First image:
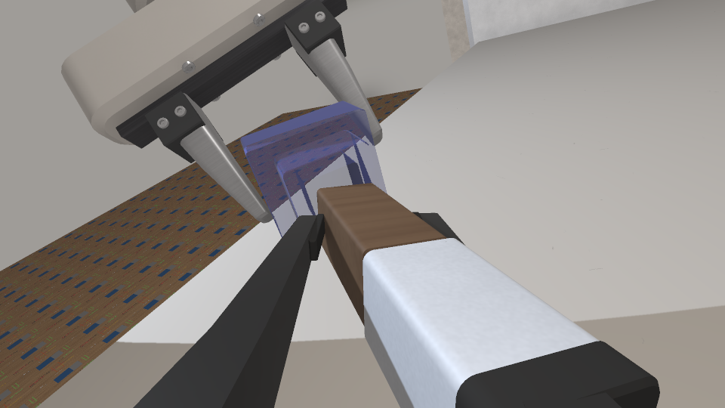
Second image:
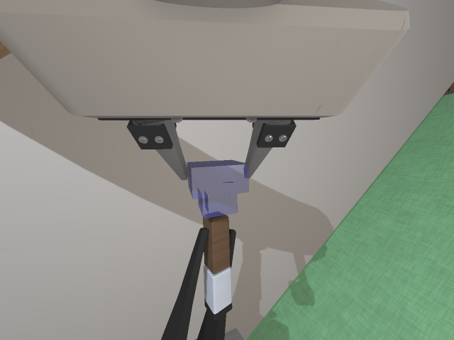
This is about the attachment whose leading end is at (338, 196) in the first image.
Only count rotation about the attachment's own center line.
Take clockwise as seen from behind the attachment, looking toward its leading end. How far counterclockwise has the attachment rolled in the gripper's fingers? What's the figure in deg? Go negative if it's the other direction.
15
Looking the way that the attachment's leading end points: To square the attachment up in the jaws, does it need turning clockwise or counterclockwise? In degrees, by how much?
Clockwise, 15 degrees
